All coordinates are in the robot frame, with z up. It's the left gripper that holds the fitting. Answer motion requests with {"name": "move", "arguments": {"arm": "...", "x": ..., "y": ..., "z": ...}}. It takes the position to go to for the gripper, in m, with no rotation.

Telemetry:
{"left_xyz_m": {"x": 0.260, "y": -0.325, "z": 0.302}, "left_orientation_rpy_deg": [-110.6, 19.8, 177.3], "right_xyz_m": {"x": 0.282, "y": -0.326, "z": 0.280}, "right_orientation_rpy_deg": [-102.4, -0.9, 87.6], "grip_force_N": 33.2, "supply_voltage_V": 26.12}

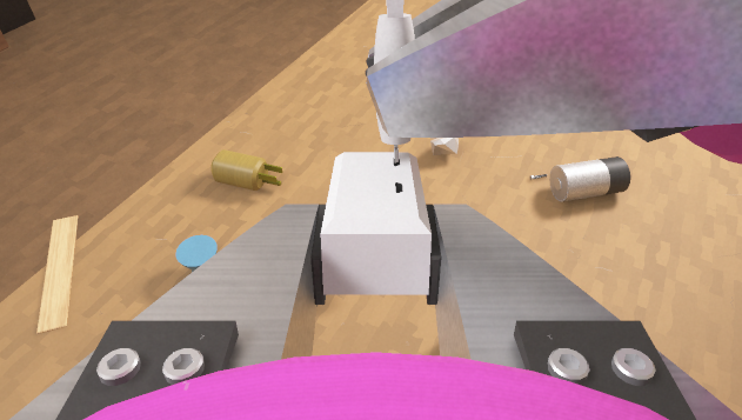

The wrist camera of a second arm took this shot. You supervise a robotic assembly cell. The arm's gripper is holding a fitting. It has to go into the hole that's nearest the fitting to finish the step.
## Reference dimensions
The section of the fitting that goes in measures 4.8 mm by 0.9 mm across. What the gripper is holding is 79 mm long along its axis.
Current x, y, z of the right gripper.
{"x": 0.282, "y": -0.326, "z": 0.280}
